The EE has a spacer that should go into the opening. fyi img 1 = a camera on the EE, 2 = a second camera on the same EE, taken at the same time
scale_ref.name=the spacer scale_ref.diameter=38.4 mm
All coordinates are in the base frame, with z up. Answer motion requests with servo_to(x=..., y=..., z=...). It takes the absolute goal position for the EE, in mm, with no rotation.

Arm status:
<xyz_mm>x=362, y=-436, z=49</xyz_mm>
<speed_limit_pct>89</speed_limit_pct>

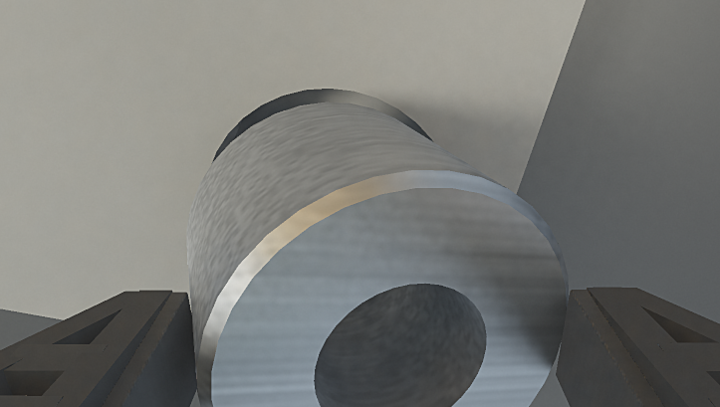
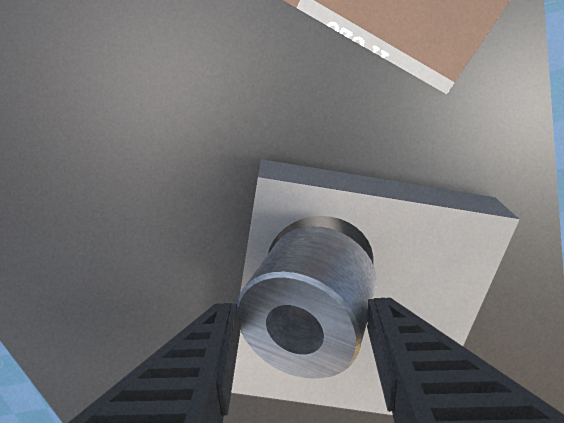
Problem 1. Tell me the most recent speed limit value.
89%

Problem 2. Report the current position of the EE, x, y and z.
x=362, y=-436, z=49
